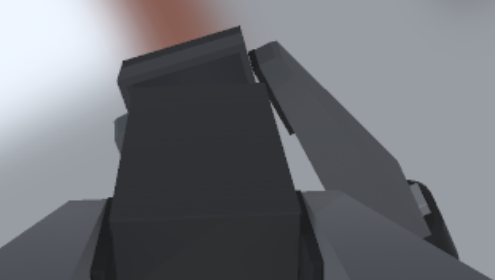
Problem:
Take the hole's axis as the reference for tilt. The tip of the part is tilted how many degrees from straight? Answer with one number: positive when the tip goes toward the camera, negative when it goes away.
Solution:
+2.7°
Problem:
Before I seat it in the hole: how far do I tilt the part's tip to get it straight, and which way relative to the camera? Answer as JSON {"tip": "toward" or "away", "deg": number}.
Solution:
{"tip": "away", "deg": 2.7}
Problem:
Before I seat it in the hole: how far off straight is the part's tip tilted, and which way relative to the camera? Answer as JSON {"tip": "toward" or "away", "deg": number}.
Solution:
{"tip": "toward", "deg": 2.7}
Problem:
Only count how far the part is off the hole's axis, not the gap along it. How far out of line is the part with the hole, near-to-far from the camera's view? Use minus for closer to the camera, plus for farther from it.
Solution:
-3.5 mm
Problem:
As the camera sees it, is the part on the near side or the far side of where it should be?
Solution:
the near side
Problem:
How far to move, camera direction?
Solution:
3.5 mm away from the camera.
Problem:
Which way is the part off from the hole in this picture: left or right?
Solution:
right
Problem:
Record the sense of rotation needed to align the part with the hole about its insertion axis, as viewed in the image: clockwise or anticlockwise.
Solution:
anticlockwise
